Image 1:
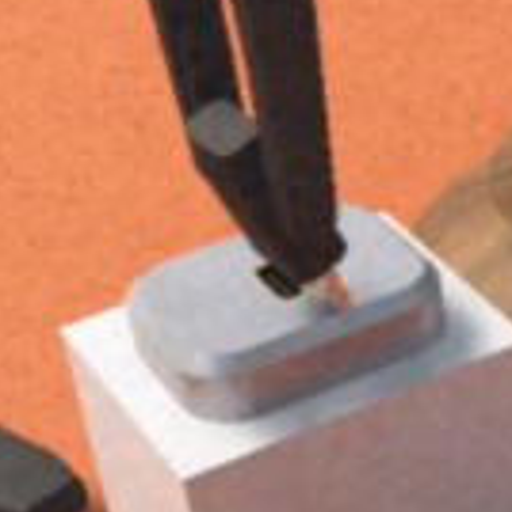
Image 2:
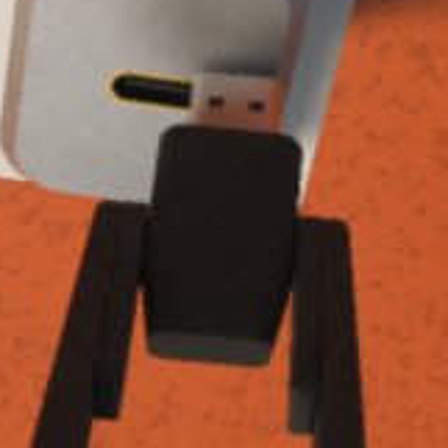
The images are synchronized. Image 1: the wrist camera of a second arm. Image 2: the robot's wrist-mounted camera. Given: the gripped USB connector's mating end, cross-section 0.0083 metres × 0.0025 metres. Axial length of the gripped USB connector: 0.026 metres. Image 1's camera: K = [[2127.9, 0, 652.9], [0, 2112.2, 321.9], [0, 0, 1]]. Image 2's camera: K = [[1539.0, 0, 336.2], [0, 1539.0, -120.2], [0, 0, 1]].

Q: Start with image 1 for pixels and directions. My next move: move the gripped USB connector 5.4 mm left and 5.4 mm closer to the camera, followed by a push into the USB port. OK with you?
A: No. That move goes the wrong way. Swing the gripped USB connector's rear end 18° right and 7° farther from the camera, pivoting on its tip. Twist it 6° clockwise, as seen from its rear end. Shift the gripped USB connector 5.4 mm left and 5.4 mm farther from the camera. Then guide it straight in.
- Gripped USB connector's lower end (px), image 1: x=330, y=293
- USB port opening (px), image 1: x=279, y=281
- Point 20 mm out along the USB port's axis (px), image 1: x=250, y=128
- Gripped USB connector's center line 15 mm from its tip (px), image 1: x=269, y=200
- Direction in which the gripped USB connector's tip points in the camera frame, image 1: [0.34, 0.66, 0.67]
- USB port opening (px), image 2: x=159, y=91
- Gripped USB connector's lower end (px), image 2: x=238, y=80
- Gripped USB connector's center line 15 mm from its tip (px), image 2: x=222, y=228
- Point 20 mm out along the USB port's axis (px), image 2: x=141, y=246
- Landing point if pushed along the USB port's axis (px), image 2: x=239, y=76
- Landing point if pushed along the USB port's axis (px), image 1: x=331, y=298
